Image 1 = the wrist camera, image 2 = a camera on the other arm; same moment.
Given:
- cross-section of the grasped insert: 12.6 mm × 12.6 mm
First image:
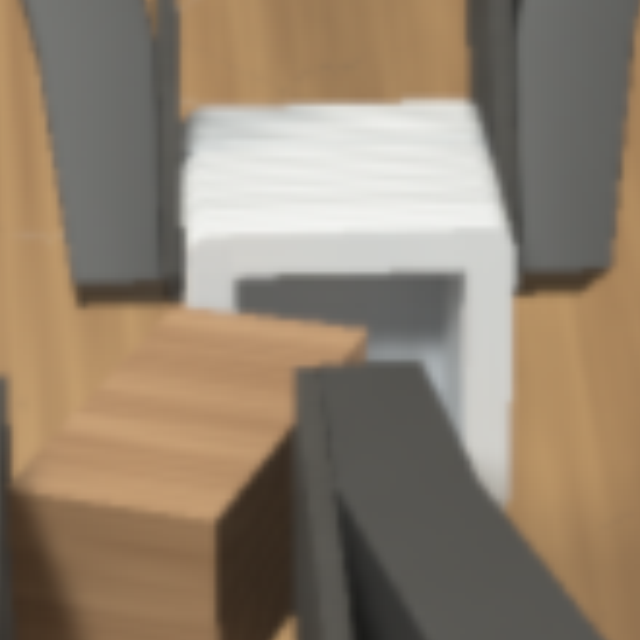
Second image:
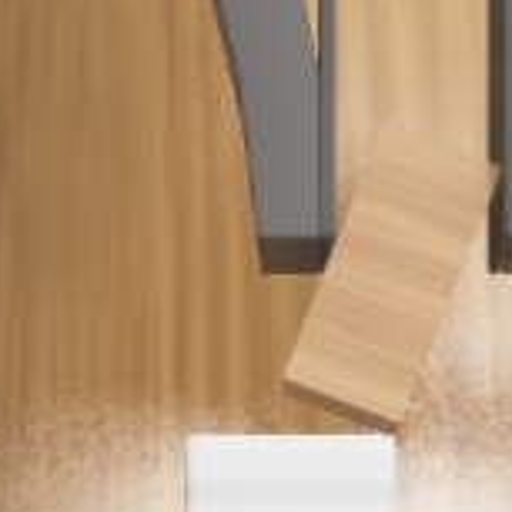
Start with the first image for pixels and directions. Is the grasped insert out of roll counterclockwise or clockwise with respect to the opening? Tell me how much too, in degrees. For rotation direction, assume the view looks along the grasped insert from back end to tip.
0°

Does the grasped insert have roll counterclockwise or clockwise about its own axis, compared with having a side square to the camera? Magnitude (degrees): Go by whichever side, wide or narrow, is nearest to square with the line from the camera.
Counterclockwise, 36°

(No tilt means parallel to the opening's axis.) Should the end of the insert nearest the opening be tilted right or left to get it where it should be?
left
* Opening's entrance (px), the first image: [350, 380]
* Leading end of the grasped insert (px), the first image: [271, 409]
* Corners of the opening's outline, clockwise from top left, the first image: [236, 279], [464, 273], [461, 477], [239, 483]
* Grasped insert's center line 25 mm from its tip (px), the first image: [127, 585]
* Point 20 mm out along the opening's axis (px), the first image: [371, 522]
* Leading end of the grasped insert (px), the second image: [340, 408]
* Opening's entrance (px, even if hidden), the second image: [289, 448]
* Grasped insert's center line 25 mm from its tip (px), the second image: [430, 182]
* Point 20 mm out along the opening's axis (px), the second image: [289, 253]
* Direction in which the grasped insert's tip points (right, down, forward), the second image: [-0.37, 0.93, -0.01]
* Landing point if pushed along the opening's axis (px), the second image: [340, 448]
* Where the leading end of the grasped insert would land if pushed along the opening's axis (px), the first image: [268, 382]
